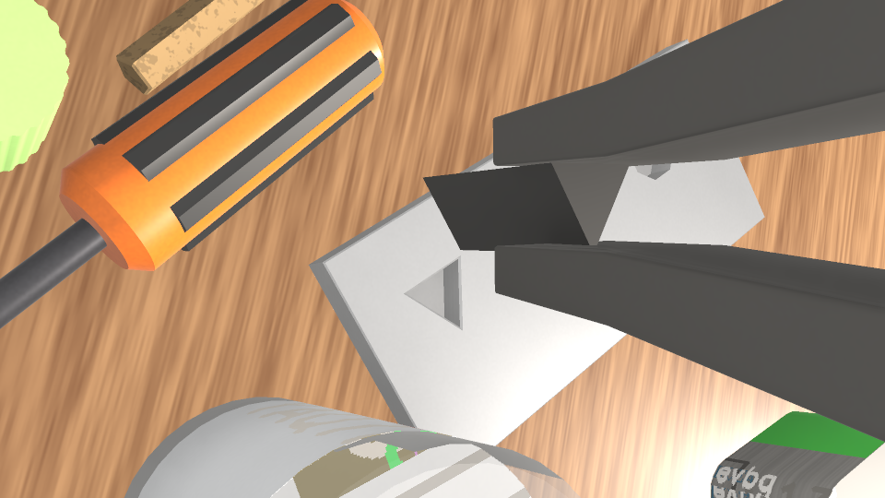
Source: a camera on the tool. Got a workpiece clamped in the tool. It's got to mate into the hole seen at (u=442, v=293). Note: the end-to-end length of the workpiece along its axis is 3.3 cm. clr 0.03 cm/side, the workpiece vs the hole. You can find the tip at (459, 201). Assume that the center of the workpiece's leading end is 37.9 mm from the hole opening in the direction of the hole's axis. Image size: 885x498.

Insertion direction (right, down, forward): [-0.51, 0.08, 0.86]
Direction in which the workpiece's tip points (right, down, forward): [-0.54, -0.02, 0.84]
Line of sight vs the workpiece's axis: 33°
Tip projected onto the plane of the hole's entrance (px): (364, 225)
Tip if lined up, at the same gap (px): (549, 285)

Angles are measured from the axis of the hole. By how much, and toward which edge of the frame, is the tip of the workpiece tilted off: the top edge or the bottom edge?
6° toward the top edge

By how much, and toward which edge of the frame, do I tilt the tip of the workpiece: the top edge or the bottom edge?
6° toward the bottom edge

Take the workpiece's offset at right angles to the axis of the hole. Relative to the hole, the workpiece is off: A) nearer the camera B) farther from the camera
A

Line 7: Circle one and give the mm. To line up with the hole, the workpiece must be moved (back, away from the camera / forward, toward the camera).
Back, away from the camera, 16.1 mm

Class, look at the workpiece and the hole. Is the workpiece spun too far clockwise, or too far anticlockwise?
clockwise

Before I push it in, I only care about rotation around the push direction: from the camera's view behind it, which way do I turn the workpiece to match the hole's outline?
Counterclockwise

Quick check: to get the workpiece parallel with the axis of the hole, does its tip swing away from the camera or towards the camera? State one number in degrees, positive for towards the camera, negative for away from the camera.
-1
